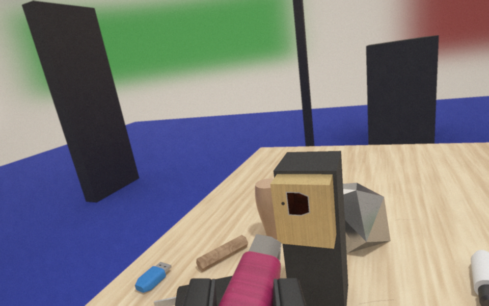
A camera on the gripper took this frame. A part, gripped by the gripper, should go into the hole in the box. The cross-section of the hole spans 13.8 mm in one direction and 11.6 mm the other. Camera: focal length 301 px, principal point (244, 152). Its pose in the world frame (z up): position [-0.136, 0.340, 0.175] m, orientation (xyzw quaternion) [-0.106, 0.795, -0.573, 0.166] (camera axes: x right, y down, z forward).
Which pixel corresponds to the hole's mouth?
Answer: (298, 204)

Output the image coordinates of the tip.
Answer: (268, 249)

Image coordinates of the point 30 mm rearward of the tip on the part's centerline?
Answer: (250, 300)

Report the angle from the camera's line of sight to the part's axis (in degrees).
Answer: 37°

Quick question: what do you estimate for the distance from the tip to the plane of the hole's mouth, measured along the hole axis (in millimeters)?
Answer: 45 mm

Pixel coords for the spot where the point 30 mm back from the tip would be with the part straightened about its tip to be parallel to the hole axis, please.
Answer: (243, 301)

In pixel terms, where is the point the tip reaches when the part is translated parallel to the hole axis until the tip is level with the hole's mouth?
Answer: (291, 201)

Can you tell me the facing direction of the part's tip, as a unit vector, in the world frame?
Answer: [0.09, -1.00, -0.03]

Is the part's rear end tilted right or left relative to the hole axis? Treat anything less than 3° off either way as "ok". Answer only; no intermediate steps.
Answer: right

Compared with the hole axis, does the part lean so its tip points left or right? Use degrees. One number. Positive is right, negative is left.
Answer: -4

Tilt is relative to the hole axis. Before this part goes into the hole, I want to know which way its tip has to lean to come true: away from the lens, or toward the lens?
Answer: Toward the lens

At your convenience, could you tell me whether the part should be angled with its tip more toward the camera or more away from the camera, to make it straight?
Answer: Toward

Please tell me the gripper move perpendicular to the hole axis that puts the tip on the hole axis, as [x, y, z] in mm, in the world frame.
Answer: [-3.8, 0.0, -1.5]

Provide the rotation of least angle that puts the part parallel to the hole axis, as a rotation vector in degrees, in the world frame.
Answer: [-2, 0, -5]

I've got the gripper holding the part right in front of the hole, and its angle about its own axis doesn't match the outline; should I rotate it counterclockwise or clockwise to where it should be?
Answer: Rotate it 10° counterclockwise.

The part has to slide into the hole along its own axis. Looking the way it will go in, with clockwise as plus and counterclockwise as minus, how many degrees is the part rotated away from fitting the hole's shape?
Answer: +10°

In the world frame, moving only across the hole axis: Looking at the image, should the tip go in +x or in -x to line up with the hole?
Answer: -x

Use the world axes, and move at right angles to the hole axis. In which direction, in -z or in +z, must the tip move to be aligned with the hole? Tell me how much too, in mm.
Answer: -z, 1 mm

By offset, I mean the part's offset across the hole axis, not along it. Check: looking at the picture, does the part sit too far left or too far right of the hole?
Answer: Too far left
